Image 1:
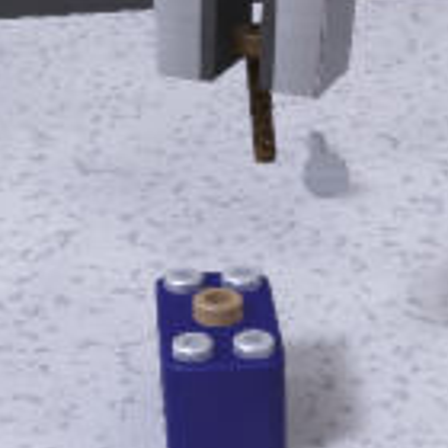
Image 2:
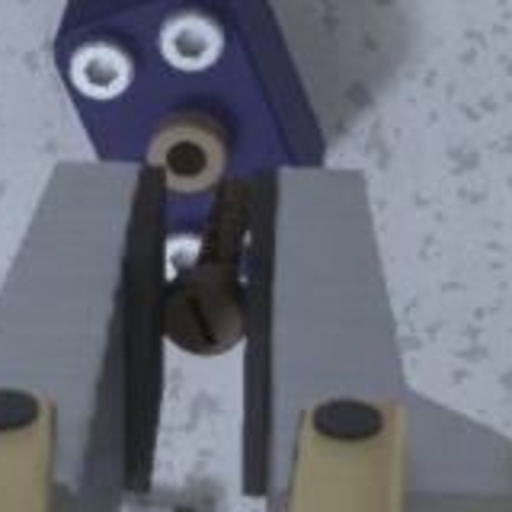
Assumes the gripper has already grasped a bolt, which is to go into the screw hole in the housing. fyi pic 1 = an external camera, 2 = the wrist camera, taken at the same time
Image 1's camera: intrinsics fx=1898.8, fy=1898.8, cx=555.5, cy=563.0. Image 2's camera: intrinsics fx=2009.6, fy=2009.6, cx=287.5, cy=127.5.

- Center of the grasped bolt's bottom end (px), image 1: (265, 159)
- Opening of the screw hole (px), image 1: (217, 297)
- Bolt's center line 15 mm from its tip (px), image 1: (258, 74)
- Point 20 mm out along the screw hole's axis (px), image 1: (213, 190)
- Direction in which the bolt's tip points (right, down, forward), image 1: [0.00, 0.83, 0.56]
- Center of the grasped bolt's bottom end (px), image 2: (235, 193)
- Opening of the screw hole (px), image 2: (186, 159)
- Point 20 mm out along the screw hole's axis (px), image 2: (170, 256)
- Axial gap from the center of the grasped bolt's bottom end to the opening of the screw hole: 23 mm
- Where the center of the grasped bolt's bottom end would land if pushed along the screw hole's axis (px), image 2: (247, 87)
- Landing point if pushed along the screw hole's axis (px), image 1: (268, 280)
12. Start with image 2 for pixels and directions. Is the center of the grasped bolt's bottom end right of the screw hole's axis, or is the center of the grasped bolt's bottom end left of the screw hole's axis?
Right
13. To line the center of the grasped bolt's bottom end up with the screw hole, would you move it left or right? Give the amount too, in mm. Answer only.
5 mm left
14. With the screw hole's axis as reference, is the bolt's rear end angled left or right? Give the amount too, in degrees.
4 deg left
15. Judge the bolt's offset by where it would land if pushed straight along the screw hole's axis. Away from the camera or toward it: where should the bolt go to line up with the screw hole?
Away from it
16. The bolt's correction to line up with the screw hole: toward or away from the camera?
Away
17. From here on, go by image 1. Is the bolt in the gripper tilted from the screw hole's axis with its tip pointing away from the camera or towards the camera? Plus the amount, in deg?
1 deg towards
